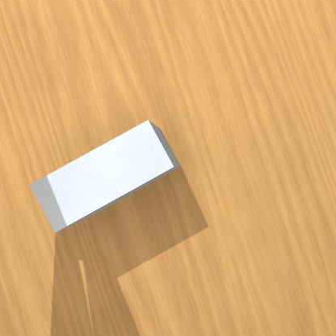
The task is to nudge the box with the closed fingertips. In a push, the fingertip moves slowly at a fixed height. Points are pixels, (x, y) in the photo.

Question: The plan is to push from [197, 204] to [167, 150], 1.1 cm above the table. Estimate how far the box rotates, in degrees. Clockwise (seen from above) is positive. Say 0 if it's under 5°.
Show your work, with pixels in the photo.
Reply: In the photo, it goes mostly up.
The center of mass is at [114, 174]. Projected to the push's height, it's at [119, 173].
The push's line passes right of the center of mass.
Pushing up, right of the center of mass, turns it counterclockwise.
Answer: -25
